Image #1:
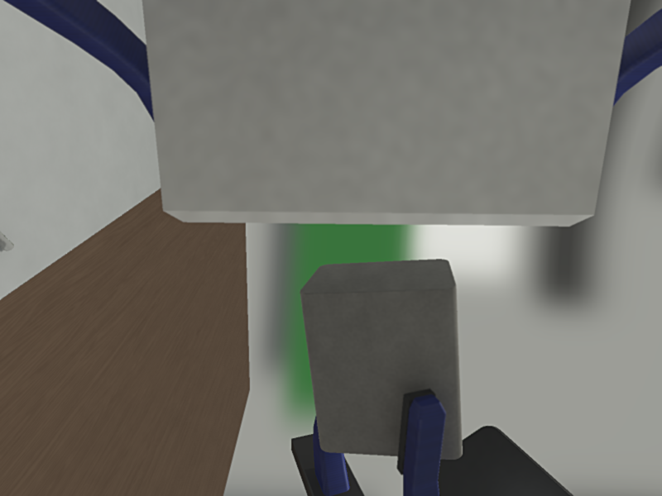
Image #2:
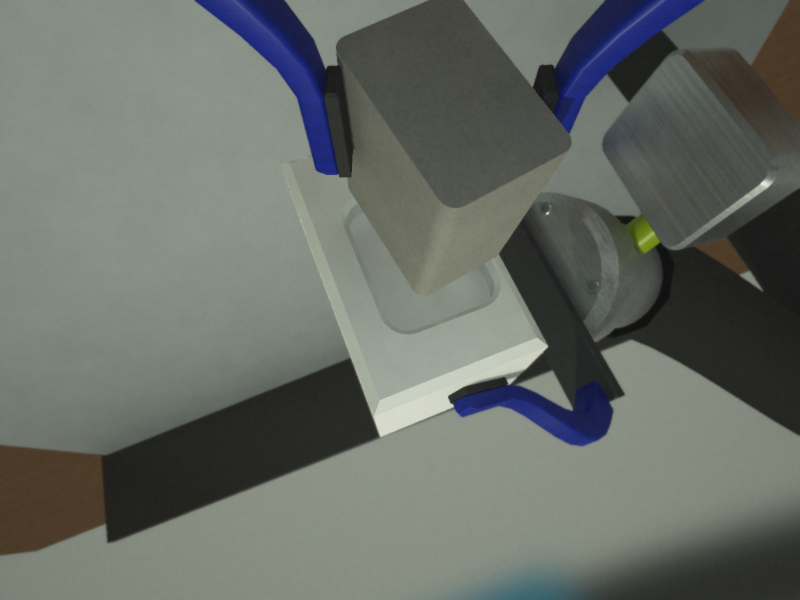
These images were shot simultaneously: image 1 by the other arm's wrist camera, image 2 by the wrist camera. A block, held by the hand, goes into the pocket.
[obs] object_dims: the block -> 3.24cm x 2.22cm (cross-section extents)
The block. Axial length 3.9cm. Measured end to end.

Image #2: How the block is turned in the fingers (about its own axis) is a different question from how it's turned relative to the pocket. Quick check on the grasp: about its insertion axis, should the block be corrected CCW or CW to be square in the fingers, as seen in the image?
CW

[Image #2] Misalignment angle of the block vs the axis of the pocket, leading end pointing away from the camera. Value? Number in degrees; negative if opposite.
5

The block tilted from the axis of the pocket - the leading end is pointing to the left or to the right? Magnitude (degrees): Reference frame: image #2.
4 degrees left

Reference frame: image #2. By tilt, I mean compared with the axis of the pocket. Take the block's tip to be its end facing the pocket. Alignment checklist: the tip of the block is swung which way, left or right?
left

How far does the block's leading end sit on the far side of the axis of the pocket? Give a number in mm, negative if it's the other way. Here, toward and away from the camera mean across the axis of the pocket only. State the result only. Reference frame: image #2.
0

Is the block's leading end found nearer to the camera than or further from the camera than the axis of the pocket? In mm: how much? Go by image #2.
0 mm

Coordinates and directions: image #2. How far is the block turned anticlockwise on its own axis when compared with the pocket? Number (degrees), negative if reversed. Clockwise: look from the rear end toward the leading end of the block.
10

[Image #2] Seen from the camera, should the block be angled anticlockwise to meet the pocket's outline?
No

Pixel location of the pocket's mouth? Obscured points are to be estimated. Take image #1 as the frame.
(380, 210)

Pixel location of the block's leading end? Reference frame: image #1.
(378, 274)

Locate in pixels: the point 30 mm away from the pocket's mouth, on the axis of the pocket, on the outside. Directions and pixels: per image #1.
(375, 335)

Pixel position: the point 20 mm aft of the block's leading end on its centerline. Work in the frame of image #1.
(385, 354)

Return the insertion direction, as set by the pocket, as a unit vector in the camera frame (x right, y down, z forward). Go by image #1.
[0.00, -0.97, -0.24]

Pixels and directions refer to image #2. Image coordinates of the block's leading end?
(423, 216)

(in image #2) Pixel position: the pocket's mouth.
(418, 248)

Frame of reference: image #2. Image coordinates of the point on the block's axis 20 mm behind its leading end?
(434, 166)

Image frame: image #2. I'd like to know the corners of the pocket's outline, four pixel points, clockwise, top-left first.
(340, 205), (439, 173), (502, 294), (394, 335)

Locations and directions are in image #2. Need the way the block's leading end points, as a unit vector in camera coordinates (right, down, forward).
[-0.06, 0.29, 0.96]

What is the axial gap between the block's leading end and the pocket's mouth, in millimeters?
15

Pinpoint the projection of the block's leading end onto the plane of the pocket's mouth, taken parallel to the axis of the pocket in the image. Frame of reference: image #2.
(420, 248)

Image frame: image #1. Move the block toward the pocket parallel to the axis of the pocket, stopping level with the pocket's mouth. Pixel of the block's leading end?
(380, 210)

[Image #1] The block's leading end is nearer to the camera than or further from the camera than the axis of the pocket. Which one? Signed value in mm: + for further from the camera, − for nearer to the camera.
0
